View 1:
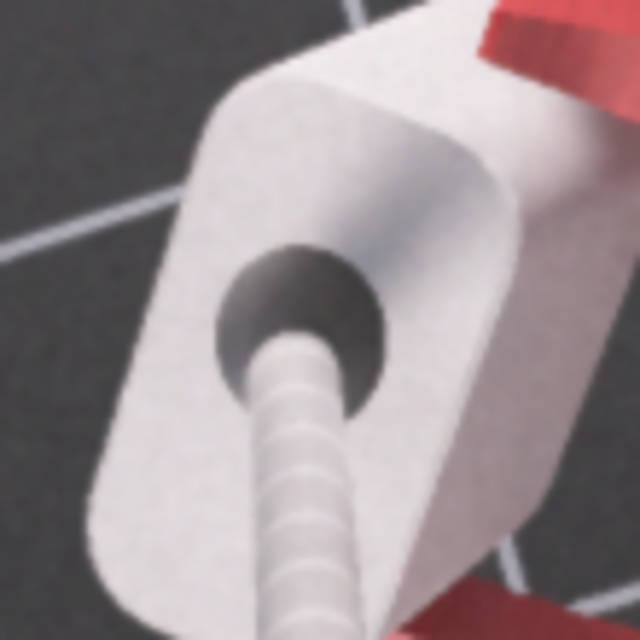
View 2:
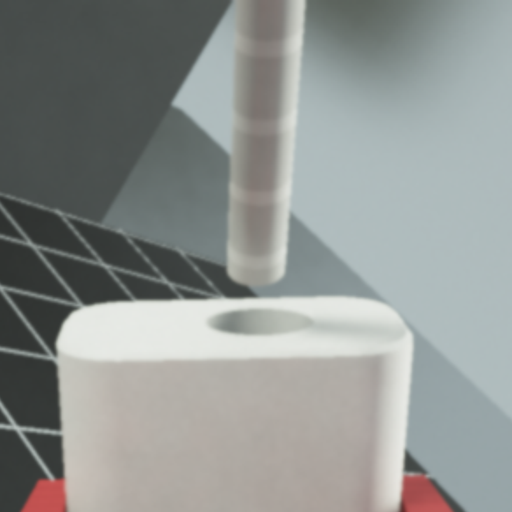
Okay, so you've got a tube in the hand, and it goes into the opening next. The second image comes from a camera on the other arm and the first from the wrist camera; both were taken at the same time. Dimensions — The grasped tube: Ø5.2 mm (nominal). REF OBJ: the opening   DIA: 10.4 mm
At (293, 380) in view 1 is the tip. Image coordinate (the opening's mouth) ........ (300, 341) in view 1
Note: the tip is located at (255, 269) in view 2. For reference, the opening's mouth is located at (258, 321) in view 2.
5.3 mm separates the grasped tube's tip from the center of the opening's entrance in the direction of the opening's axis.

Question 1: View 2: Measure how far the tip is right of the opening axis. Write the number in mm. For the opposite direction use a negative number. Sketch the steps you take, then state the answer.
Tip at (255, 269), opening at (258, 321)
Gap along the axis ≈ 5.3 mm
Pushed straight in, it lands at (254, 326)
Its miss has a component of 4.0 px left
Scale that way ≈ 10.52 px/mm
Offset = 4.0 / 10.52 = 0.4 mm
Final answer: -0.4

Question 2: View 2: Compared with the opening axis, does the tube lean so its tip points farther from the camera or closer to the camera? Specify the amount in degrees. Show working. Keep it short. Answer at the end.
If it were straight, the tube would be seen about 78° from end-on
It's seen about 56° from end-on
Its rear end leans 78 - 56 = 22° closer to the camera, so its tip points farther from the camera
Final answer: 22° farther

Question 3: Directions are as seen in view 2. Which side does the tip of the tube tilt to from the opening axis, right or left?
left

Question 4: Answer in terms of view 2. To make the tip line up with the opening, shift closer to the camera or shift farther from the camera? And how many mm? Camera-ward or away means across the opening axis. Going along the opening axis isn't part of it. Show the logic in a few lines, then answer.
View 2: tip at (255, 269), opening at (258, 321)
View 1: tip at (293, 380), opening at (300, 341)
Let g be the gap along the axis, d the offset away from view 2's camera, and s the offset to the right in view 2
s ≈ -0.4 mm
In view 2 it looks 4.7 mm out along the axis: 0.97 g + 0.25 d = 4.7
In view 1 it looks 1.6 mm across the axis (down is positive): -0.81 d - 0.59 s = 1.6
Solving: g = 5.3 mm, d = -1.7 mm
Final answer: 1.7 mm farther

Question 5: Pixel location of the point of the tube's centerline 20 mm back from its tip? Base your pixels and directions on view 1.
(302, 509)

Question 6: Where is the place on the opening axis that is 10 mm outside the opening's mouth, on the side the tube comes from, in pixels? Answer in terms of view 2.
(260, 214)

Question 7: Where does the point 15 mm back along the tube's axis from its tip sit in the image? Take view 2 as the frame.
(263, 114)

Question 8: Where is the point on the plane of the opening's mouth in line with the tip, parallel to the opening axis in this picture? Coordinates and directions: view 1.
(324, 361)

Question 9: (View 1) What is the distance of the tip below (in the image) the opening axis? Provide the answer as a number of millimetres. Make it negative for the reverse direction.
1.6

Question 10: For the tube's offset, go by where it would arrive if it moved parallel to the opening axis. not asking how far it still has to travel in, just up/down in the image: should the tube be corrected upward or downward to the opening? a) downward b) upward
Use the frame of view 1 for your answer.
b
